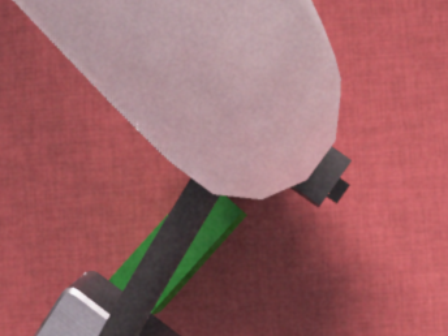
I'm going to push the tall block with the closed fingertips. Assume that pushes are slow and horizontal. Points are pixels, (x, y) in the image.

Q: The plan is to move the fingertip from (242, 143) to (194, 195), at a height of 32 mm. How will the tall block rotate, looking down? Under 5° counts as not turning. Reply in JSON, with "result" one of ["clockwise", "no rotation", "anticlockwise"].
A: {"result": "anticlockwise"}
